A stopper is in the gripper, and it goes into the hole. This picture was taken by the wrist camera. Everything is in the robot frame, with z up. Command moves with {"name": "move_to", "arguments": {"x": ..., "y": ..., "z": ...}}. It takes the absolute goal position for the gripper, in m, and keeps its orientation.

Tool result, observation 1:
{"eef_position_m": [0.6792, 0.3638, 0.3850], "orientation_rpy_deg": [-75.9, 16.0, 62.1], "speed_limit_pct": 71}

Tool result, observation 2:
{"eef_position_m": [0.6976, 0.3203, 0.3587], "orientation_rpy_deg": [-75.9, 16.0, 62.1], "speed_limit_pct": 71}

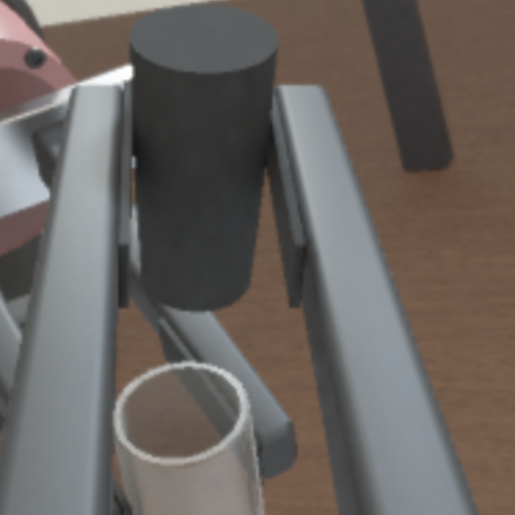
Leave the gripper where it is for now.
{"name": "move_to", "arguments": {"x": 0.6976, "y": 0.3203, "z": 0.3587}}

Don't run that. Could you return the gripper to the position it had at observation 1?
{"name": "move_to", "arguments": {"x": 0.6792, "y": 0.3638, "z": 0.3850}}
